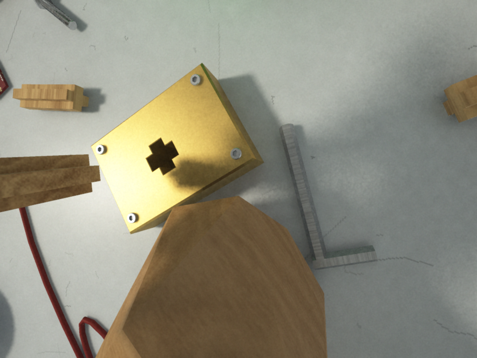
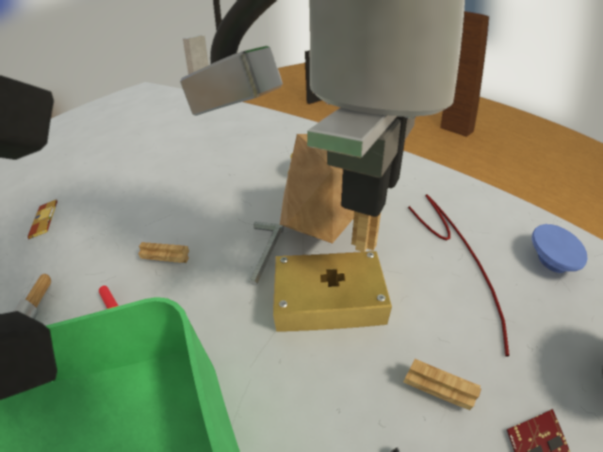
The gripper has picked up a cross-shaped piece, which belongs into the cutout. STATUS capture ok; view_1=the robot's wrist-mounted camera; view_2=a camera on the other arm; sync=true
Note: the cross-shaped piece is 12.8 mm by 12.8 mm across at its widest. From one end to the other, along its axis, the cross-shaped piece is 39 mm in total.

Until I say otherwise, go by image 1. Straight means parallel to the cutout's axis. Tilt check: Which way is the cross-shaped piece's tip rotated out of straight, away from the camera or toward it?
The tip is rotated 2° away from the camera.
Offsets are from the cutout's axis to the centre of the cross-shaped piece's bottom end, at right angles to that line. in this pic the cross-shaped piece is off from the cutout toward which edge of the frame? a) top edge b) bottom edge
b
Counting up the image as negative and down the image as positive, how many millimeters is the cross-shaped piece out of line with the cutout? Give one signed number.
+9.2 mm
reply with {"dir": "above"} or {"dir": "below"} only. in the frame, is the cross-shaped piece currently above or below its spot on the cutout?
{"dir": "below"}
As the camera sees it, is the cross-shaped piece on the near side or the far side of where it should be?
the far side
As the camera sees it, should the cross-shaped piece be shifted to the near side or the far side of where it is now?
the near side
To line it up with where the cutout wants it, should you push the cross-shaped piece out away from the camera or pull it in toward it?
Pull in
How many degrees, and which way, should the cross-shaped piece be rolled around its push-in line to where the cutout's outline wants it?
30° counterclockwise.
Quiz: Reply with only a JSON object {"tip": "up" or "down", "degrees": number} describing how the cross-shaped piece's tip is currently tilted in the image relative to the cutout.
{"tip": "up", "degrees": 8}
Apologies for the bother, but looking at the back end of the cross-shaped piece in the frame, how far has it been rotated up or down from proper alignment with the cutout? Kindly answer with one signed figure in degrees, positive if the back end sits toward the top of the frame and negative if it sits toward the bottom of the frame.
-8°
